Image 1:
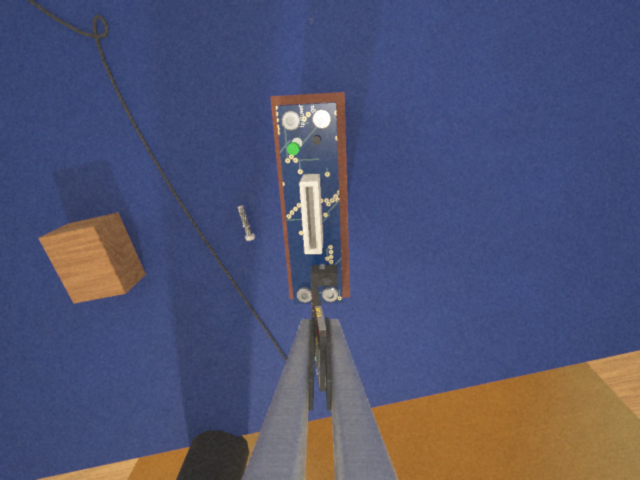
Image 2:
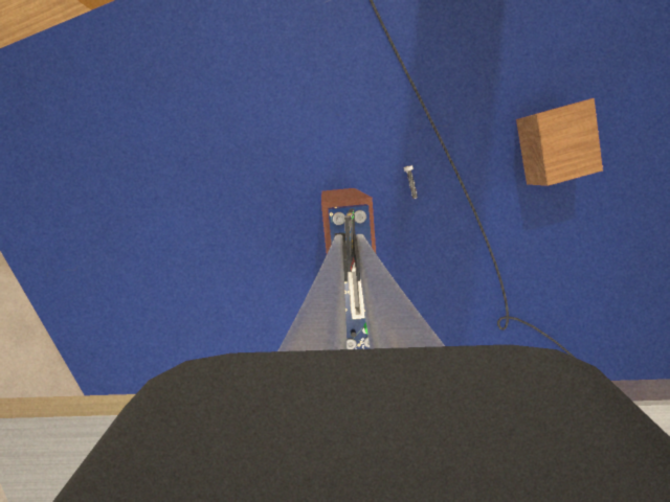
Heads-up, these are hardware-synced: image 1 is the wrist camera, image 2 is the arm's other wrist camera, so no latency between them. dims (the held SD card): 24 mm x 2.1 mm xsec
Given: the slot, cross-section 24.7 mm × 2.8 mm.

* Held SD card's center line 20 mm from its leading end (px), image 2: (350, 239)
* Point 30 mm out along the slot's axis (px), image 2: (362, 313)
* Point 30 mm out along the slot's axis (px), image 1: (304, 250)
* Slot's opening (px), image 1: (311, 219)
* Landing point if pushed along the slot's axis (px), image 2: (352, 230)

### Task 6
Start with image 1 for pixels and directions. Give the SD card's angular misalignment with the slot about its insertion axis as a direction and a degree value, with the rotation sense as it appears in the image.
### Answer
clockwise 2.9 deg

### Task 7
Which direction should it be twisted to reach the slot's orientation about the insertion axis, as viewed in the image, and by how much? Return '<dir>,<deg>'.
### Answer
counterclockwise,2.9

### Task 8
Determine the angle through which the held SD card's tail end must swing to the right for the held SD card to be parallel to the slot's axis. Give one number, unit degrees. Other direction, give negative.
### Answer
-8.2

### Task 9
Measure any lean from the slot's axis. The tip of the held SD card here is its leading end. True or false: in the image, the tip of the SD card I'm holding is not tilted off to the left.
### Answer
False
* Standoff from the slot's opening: 6 mm

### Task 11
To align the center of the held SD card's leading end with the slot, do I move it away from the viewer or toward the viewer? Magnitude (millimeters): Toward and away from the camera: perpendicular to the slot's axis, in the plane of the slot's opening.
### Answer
34 mm toward

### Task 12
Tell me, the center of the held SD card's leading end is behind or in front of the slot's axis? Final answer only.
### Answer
Behind

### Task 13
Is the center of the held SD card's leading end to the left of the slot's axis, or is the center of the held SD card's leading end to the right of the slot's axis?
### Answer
Right
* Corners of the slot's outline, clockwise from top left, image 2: (352, 271), (357, 271), (360, 314), (355, 315)
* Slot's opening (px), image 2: (356, 293)

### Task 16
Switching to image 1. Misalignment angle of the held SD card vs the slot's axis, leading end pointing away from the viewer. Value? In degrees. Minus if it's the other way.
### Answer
1.6

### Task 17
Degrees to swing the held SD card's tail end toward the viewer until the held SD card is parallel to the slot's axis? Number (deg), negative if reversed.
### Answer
-1.6
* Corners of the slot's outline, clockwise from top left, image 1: (305, 187), (312, 186), (316, 249), (309, 249)
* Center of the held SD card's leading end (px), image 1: (314, 307)
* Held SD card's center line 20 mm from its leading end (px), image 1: (318, 338)
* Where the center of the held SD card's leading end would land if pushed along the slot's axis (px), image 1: (314, 299)
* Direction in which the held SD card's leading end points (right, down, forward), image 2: [0.11, -0.22, 0.97]
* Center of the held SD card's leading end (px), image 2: (353, 232)
